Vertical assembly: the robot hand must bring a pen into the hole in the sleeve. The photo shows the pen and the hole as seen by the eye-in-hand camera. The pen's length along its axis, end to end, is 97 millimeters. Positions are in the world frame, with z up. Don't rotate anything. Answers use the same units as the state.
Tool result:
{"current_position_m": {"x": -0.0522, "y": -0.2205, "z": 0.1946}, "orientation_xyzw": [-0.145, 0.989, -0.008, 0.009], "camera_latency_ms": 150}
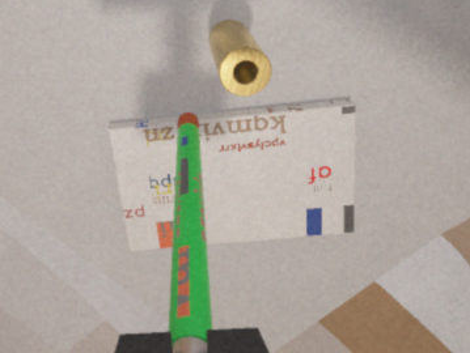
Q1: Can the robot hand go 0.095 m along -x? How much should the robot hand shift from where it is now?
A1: {"x": -0.0950, "y": 0.0000, "z": 0.0000}
